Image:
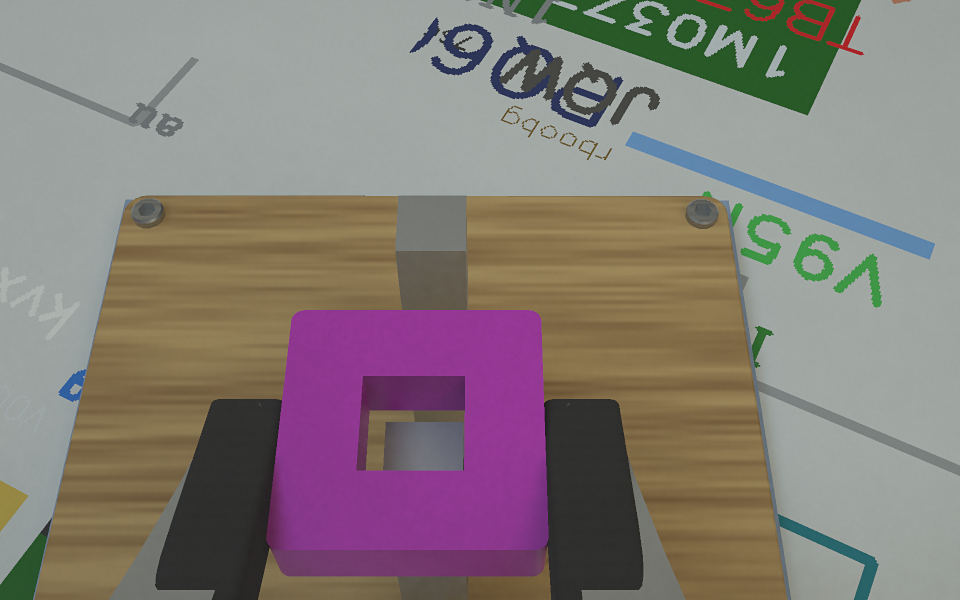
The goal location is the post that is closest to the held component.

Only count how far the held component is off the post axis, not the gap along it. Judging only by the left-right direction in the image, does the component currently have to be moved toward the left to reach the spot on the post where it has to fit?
No
